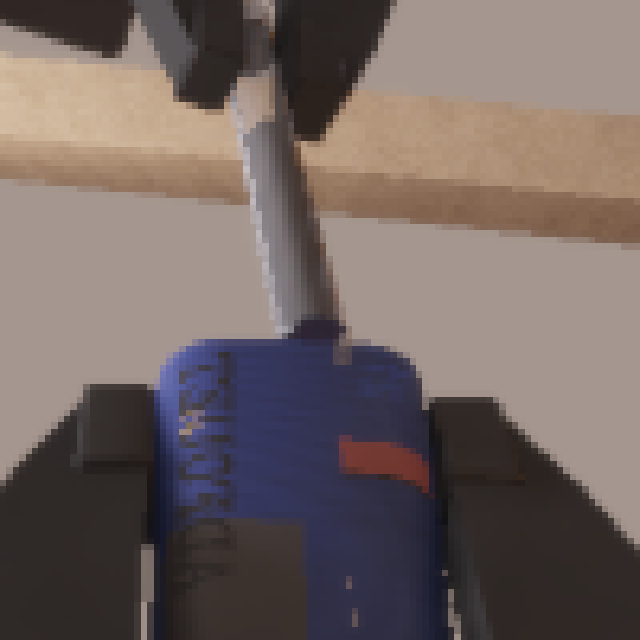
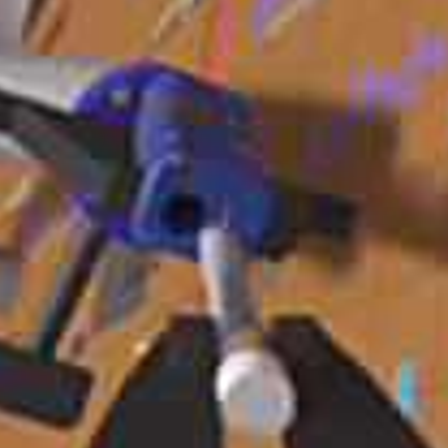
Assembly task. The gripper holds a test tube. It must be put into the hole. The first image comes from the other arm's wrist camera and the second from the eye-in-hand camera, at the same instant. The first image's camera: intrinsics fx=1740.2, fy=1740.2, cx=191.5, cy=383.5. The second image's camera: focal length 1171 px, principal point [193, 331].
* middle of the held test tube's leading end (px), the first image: [314, 343]
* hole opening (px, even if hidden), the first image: [253, 402]
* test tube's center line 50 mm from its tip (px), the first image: [271, 155]
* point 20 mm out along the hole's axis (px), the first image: [251, 285]
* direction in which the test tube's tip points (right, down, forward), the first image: [0.06, 0.54, -0.84]
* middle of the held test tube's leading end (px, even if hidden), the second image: [218, 244]
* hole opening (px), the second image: [185, 216]
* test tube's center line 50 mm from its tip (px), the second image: [234, 307]
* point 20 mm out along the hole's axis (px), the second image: [188, 254]
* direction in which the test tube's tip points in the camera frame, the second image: [-0.04, -0.29, 0.96]
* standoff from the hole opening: 0.010 m
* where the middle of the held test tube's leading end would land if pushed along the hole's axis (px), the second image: [215, 225]
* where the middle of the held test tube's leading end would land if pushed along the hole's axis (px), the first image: [318, 405]

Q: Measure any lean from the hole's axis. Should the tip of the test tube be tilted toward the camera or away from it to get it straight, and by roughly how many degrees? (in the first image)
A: Away from the camera, 10.2°

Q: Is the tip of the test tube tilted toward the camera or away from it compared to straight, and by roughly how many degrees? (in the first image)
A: Toward the camera, 10.2°

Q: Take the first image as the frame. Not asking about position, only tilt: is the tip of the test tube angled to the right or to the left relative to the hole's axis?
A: right

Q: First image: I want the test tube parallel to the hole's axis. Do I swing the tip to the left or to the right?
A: left

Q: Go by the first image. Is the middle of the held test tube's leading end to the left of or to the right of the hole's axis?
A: right

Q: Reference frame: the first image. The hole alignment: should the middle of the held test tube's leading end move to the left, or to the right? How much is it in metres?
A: left, 0.007 m
